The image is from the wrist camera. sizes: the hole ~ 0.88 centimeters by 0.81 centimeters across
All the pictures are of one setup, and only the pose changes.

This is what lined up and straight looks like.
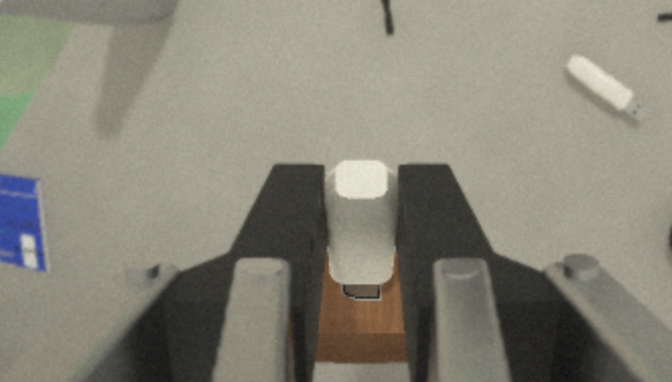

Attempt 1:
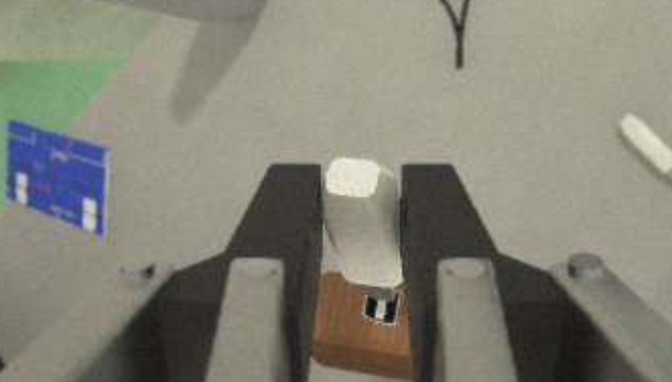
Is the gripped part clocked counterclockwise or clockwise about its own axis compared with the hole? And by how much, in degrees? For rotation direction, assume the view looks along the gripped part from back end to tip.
0°
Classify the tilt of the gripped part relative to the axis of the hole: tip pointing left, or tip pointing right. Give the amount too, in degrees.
7° right
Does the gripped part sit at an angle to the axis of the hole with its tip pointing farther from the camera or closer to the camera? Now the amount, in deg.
1° closer
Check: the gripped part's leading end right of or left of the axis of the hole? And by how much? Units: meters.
0.000 m
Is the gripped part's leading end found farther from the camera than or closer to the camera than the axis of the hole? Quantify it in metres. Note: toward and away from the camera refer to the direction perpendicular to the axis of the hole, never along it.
0.003 m closer
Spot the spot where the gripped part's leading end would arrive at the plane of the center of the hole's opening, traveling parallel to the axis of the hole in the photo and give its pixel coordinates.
(378, 317)
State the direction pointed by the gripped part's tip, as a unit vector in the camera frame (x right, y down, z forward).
[0.12, 0.61, 0.78]

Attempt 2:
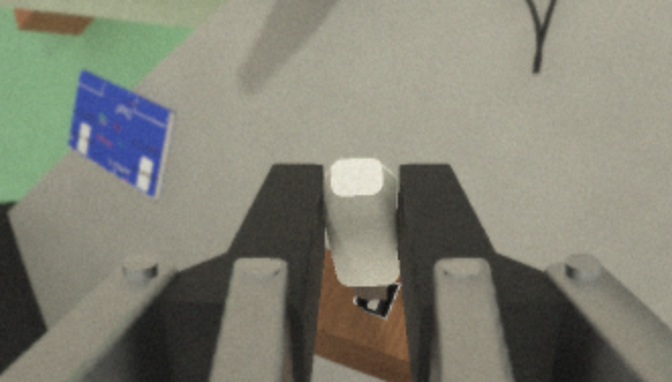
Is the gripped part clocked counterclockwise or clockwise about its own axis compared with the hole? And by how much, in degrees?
22° counterclockwise
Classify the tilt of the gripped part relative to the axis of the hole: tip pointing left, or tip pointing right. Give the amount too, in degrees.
2° right
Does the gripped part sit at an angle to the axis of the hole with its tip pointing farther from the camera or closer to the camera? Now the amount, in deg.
1° closer
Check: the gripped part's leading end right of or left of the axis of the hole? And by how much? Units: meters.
0.001 m left
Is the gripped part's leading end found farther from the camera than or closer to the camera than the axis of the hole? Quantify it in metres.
0.001 m farther
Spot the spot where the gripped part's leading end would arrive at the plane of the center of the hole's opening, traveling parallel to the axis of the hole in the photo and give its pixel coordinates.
(371, 291)
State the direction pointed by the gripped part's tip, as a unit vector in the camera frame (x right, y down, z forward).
[0.06, 0.62, 0.78]

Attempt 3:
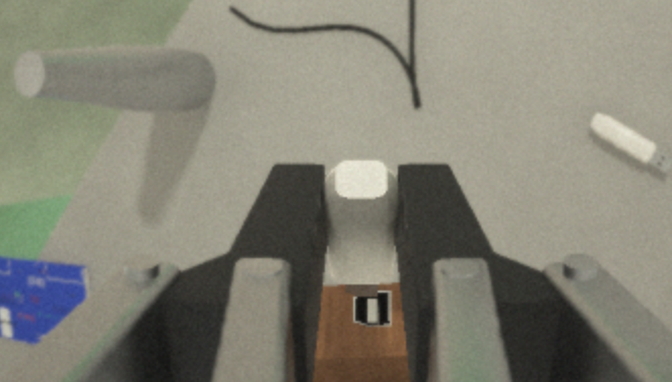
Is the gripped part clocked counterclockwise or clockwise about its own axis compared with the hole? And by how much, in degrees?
0°
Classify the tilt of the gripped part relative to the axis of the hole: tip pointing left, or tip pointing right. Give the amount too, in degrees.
4° left
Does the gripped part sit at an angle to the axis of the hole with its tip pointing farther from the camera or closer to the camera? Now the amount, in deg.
9° farther
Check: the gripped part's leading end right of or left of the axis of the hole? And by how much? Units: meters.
0.001 m left
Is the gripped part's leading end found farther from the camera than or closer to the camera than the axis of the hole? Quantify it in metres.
0.002 m farther
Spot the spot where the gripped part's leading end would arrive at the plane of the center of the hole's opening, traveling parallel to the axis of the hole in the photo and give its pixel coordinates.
(365, 302)
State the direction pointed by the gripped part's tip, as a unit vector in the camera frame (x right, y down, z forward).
[0.00, 0.60, 0.80]

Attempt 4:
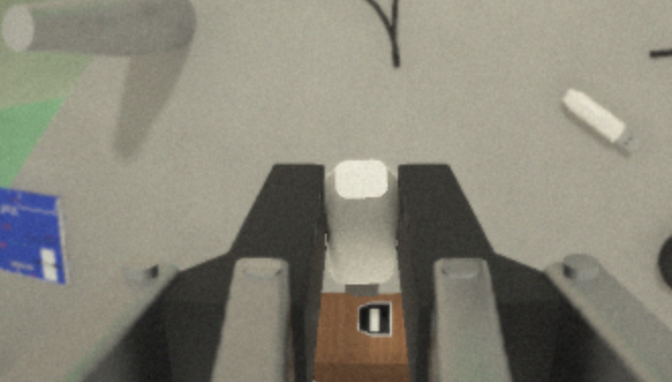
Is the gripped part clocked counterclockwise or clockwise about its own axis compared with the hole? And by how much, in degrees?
3° counterclockwise
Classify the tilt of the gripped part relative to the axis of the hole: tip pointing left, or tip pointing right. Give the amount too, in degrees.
0°
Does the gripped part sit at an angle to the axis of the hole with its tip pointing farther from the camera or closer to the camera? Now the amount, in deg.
0°
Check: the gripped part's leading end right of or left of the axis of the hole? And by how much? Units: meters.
0.004 m left
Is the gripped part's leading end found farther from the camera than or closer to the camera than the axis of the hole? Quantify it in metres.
0.000 m
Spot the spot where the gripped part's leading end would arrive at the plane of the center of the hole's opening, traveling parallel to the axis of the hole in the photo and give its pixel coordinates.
(361, 319)
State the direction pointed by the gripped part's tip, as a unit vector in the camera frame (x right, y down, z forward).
[0.00, 0.60, 0.80]
